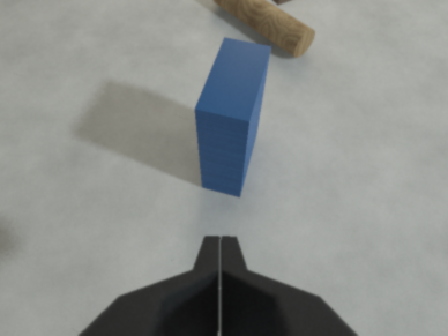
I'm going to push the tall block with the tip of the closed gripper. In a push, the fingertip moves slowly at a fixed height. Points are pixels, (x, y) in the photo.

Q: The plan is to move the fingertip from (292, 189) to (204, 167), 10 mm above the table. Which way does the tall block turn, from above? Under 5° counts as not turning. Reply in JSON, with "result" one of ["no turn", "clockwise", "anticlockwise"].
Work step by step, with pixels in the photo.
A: In the photo, it goes mostly left.
The center of mass is at (232, 124). Projected to the push's height, it's at (231, 154).
The push's line passes below the center of mass.
Pushing left, below the center of mass, turns it clockwise.
Answer: {"result": "clockwise"}
